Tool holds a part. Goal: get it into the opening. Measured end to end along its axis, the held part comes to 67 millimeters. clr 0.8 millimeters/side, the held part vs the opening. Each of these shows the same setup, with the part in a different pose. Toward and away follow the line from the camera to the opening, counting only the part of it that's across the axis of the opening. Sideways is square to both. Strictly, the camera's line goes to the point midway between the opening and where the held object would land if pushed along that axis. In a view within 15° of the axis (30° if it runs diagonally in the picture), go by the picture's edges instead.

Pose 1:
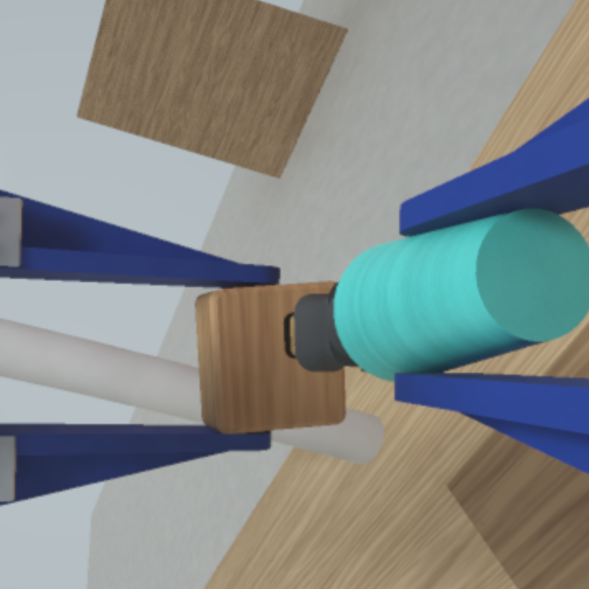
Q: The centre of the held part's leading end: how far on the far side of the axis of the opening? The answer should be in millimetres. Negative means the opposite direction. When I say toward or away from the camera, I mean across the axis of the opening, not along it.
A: -3.2

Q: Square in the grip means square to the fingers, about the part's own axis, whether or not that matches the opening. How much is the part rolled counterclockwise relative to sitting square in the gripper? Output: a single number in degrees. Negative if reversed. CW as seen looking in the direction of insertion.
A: 0

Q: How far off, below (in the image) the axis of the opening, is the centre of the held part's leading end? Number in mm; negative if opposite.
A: 0.4

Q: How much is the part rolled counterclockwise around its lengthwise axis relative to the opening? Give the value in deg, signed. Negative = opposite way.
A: -4
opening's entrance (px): (306, 334)
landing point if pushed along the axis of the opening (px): (295, 336)

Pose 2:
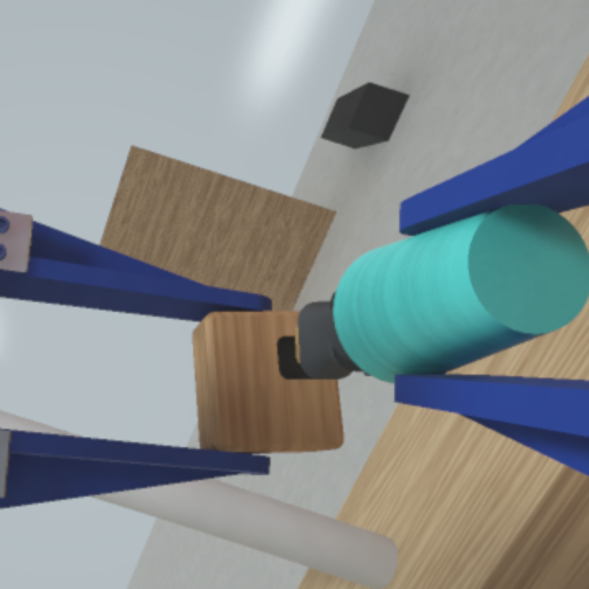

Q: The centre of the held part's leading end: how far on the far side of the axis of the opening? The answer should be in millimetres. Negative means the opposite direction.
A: -1.7

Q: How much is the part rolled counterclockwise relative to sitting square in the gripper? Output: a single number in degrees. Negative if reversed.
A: 0

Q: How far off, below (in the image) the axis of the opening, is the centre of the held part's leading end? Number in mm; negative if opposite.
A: -1.3

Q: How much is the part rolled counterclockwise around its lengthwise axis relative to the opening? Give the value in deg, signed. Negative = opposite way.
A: -1
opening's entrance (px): (300, 357)
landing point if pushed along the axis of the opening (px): (292, 355)

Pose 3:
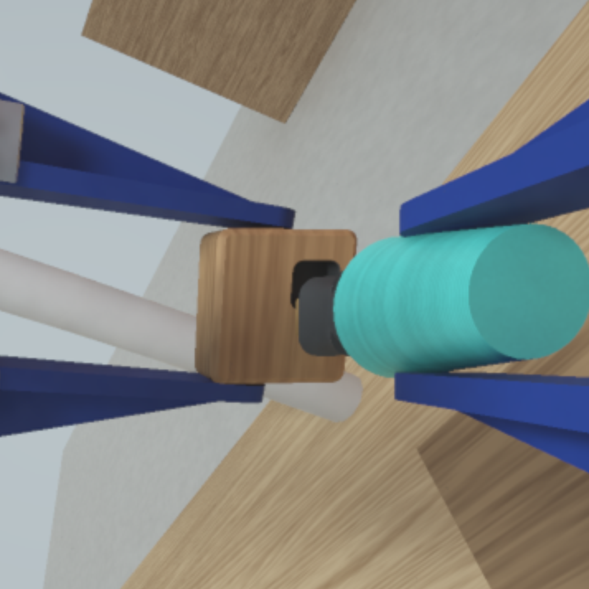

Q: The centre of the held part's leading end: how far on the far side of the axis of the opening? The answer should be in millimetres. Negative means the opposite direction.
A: 1.1

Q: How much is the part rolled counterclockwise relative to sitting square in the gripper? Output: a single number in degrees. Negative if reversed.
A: 0

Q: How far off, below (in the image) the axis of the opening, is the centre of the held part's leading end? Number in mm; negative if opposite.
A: 8.3

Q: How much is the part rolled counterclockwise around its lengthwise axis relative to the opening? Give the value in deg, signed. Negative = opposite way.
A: 0
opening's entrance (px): (315, 285)
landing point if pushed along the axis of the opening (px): (313, 317)

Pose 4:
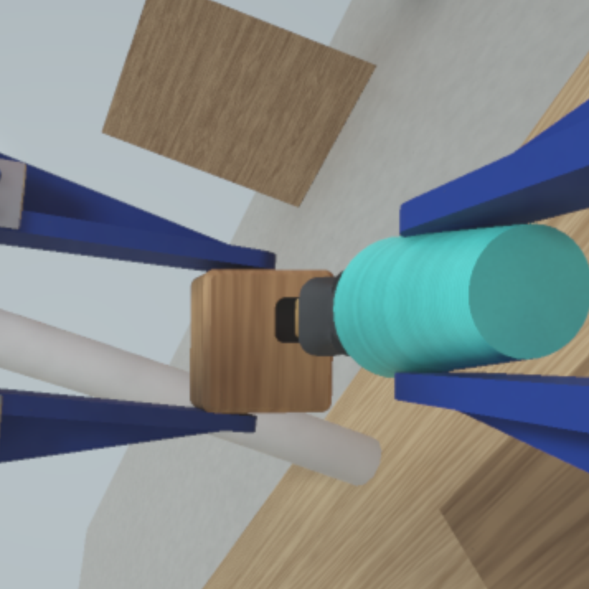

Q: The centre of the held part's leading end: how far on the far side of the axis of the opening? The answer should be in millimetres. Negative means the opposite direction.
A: 0.0

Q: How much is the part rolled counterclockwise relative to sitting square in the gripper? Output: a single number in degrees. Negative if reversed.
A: 0

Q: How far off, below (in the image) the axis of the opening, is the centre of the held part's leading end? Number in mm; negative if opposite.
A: 0.0

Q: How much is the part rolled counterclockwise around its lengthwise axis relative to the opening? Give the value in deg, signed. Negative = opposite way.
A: 0
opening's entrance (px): (297, 320)
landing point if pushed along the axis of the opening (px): (297, 320)

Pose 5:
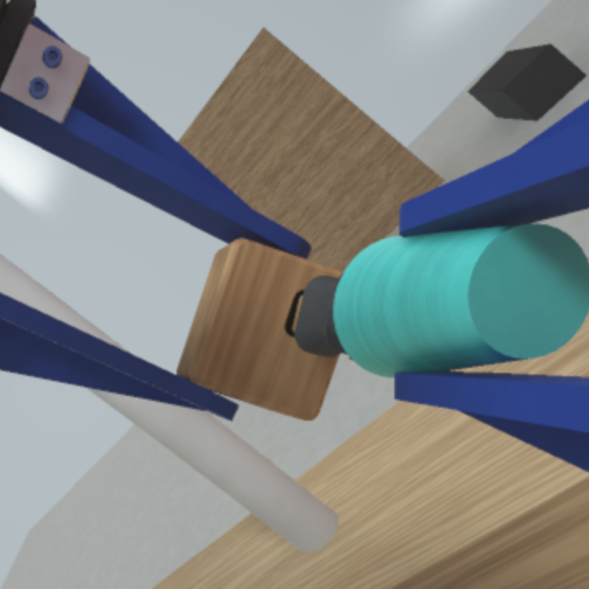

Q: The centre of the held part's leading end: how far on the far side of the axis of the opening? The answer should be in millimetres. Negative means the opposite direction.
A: 0.3

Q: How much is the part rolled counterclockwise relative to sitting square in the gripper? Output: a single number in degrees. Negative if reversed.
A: -12

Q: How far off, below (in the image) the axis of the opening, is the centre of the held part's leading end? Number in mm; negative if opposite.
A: 0.1

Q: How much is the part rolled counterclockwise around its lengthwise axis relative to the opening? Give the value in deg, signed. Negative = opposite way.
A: 6
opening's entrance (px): (312, 317)
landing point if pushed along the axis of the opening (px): (313, 318)
